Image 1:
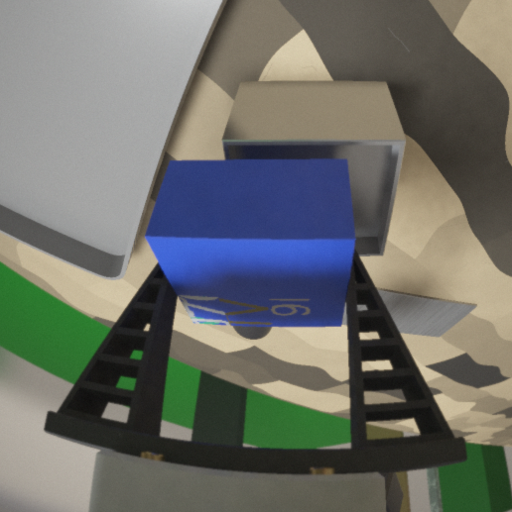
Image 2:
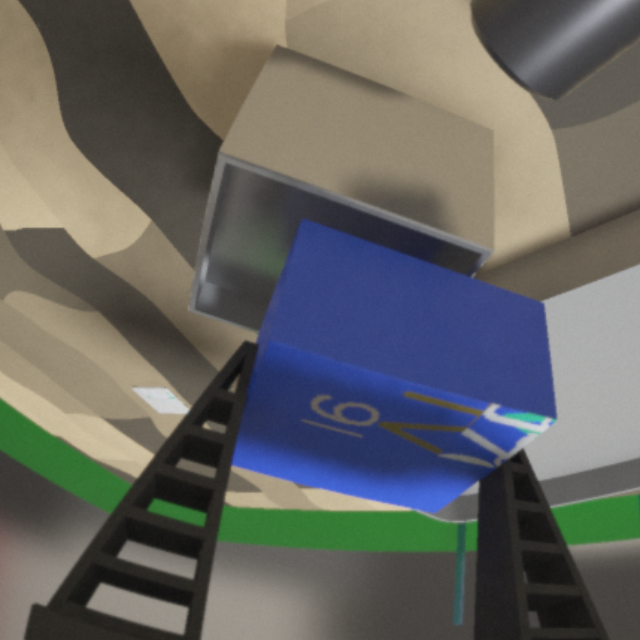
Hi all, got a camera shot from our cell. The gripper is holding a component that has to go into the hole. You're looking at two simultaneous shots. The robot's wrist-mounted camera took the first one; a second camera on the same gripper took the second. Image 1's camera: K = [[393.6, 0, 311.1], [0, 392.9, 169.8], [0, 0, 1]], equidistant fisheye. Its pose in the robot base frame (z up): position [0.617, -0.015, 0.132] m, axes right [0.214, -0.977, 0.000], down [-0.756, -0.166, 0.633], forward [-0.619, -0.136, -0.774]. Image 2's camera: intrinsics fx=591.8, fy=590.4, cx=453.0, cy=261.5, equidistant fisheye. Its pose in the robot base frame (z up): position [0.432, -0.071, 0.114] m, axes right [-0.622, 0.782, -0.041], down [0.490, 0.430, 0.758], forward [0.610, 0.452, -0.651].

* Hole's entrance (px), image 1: (313, 207)
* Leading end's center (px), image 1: (264, 216)
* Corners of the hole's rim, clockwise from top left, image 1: (227, 145), (400, 145), (380, 253), (246, 254)
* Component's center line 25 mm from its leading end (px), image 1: (258, 284)
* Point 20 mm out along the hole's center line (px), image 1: (313, 254)
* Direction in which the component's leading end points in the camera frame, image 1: [-0.01, -0.69, 0.72]
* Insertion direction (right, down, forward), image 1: [0.00, -0.63, 0.77]
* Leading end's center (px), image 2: (382, 335)
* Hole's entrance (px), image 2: (319, 285)
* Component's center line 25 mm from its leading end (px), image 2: (371, 438)
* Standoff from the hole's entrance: 6.2 mm
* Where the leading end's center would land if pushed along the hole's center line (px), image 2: (385, 312)
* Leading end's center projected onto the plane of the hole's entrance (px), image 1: (265, 203)
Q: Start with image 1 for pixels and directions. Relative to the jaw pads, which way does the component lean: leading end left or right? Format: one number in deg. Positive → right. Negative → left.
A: 0
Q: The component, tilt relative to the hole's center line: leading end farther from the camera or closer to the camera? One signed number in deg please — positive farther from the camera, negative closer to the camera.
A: -5
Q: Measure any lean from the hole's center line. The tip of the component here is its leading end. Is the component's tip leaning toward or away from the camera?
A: It's leaning toward the camera.
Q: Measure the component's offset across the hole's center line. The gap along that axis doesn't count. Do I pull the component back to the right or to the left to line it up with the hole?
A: right
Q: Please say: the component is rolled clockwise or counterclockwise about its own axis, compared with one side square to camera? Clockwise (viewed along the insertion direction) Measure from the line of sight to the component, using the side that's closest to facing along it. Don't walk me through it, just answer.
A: Counterclockwise
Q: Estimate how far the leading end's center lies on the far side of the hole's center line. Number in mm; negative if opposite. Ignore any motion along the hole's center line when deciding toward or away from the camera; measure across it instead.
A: -0.6
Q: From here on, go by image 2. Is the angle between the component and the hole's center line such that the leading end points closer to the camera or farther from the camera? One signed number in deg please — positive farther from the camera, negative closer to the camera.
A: 5
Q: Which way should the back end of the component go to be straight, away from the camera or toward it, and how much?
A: Away from the camera, 5 degrees.
